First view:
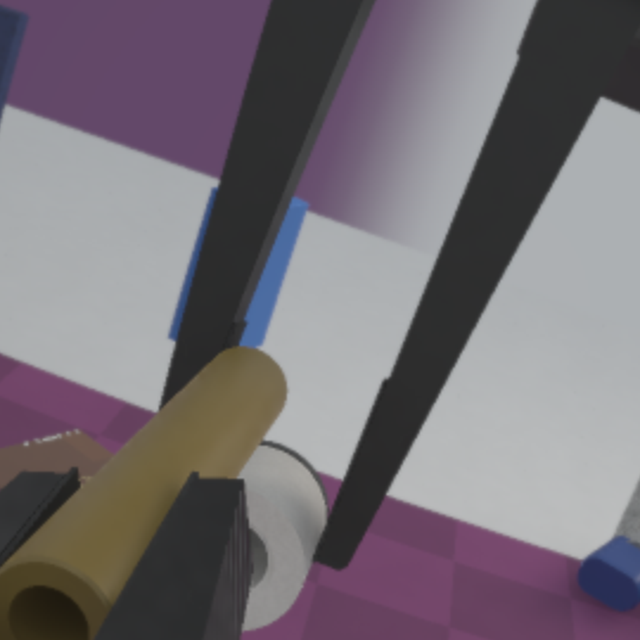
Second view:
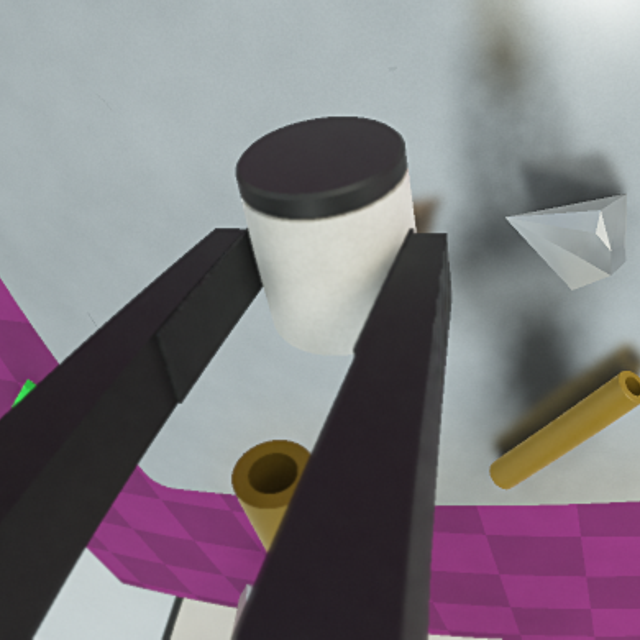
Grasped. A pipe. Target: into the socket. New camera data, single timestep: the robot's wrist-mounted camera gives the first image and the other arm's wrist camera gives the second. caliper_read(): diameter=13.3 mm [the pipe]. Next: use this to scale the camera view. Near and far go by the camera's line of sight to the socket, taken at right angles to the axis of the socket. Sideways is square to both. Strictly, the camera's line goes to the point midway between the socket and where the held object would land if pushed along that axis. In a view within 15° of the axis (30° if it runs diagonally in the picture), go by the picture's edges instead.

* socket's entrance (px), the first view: [227, 559]
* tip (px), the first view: [245, 388]
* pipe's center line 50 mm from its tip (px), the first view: [146, 505]
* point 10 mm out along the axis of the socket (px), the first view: [213, 582]
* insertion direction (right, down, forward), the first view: [0.02, -0.15, 0.99]
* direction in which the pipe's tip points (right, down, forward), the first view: [0.03, -0.20, 0.98]
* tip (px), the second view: [272, 473]
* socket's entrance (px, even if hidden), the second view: [348, 303]
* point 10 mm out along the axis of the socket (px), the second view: [358, 347]
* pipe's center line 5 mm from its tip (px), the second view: [282, 492]
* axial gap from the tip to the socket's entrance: 7.9 mm
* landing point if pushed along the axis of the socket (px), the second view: [258, 437]
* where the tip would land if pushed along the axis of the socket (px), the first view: [256, 377]
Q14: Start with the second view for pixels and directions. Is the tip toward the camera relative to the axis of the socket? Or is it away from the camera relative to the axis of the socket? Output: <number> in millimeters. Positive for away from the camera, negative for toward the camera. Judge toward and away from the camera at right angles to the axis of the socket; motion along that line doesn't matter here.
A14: -25.5
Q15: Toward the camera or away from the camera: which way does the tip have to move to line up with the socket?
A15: away
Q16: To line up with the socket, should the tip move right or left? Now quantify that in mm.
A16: right, 19.5 mm
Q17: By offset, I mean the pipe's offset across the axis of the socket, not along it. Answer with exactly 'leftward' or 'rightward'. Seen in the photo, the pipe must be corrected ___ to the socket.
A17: rightward
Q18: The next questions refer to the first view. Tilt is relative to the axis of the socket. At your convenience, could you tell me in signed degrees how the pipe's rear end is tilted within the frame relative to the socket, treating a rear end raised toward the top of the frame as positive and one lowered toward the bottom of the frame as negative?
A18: -2.5°
